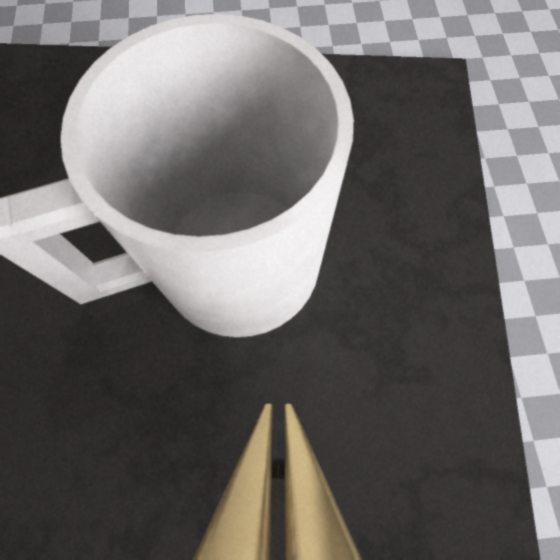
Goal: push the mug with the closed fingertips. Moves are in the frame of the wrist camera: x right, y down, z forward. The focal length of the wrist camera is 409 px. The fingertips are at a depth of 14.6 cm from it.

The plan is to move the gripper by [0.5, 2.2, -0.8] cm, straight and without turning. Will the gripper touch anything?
No.

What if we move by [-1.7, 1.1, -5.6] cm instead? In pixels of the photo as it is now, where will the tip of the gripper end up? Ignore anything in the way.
[201, 545]
